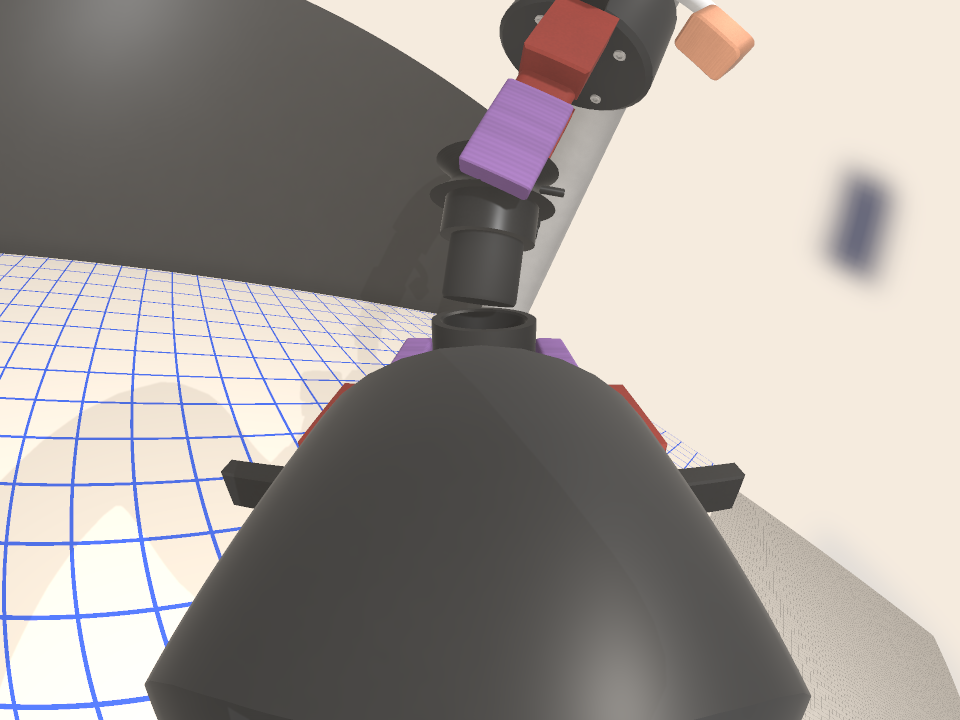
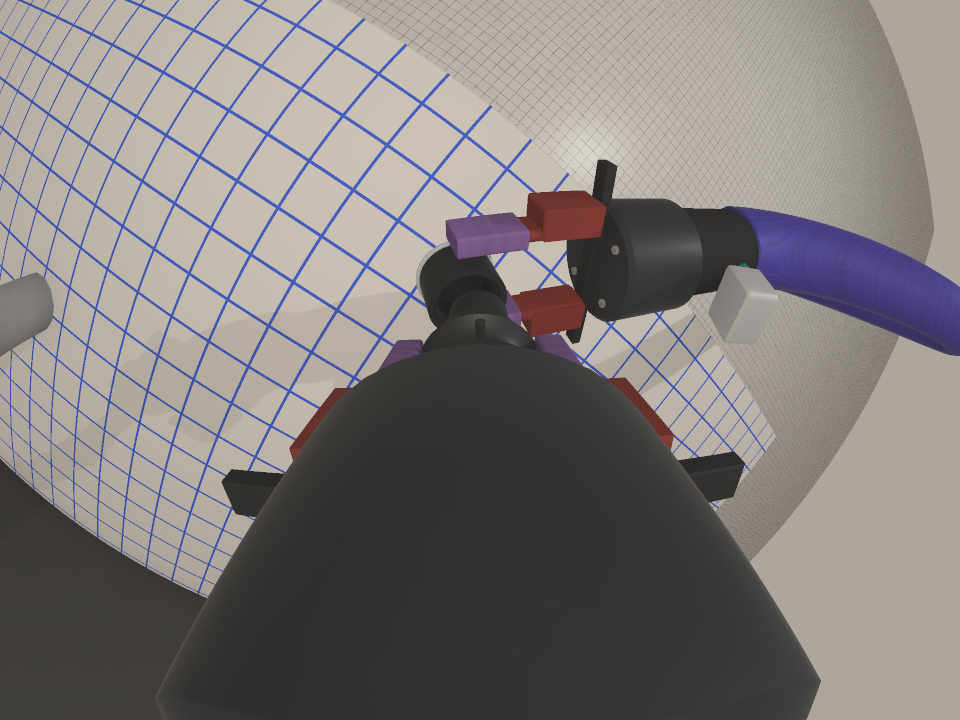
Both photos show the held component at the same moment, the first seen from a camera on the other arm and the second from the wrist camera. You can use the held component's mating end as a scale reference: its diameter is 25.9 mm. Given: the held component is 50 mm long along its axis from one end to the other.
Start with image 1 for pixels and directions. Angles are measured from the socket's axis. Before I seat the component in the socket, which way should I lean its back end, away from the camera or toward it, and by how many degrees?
Toward the camera, by 15 degrees.
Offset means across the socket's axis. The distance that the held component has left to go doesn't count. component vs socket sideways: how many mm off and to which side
2 mm, left
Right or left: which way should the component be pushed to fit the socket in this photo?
It should be pushed to the right.
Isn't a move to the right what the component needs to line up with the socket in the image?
Yes
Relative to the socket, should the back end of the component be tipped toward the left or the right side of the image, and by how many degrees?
Toward the left side, 8 degrees
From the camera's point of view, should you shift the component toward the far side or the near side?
The far side
